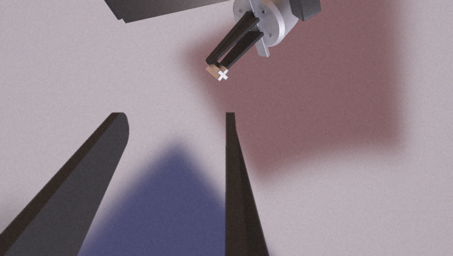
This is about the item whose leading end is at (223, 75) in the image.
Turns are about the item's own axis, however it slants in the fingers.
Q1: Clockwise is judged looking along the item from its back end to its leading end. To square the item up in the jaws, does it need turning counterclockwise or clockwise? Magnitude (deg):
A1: Counterclockwise, 18°
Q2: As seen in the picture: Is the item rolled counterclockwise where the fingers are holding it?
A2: Yes
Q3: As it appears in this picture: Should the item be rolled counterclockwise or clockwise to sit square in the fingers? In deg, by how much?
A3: Clockwise, 18°
